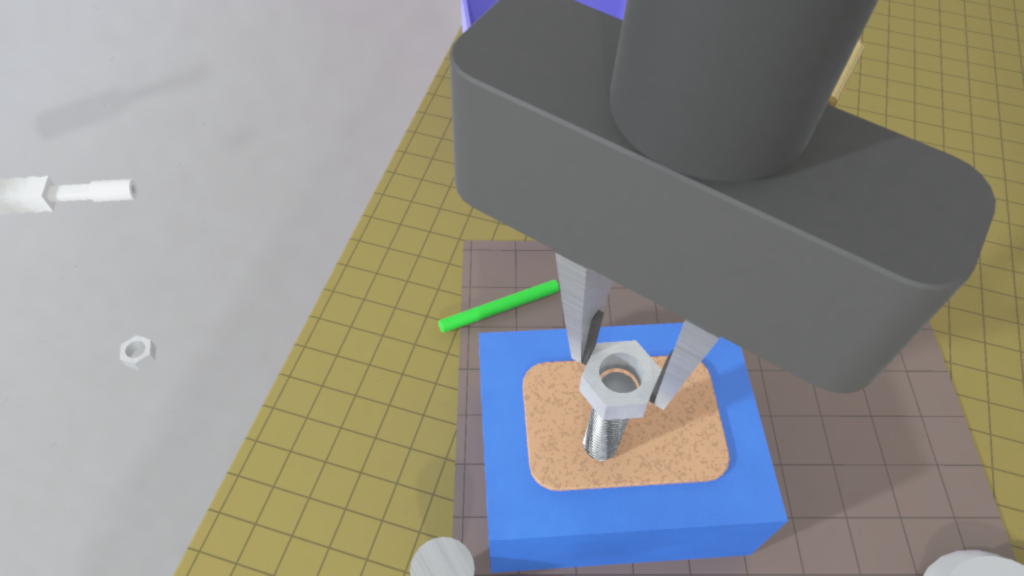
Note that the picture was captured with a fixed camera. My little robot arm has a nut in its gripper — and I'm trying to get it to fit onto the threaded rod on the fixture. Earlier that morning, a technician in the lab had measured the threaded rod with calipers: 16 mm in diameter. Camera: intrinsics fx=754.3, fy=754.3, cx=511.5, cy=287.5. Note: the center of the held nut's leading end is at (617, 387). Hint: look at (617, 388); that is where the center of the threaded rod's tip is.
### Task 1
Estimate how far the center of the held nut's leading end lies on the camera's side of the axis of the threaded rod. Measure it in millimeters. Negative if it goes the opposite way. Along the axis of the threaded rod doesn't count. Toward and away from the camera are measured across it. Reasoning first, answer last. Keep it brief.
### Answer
Lower end at (617, 387), threaded rod at (617, 388)
Gap along the axis ≈ 3.6 mm
Pushed straight on, it lands at (616, 391)
Its miss has a component of 3.3 px towards the camera
Scale that way ≈ 2.3 px/mm
Offset = 3.3 / 2.3 = 1.4 mm
Answer: 1.4
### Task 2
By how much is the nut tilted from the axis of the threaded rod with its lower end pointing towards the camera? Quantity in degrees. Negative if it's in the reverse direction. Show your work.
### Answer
If it were straight, the nut would be seen about 27° from end-on
It's seen about 25° from end-on
Its top leans 27 - 25 = 2° towards the camera, so its lower end points away from the camera
Answer: -2
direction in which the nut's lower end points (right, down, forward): [0.01, 0.53, 0.85]
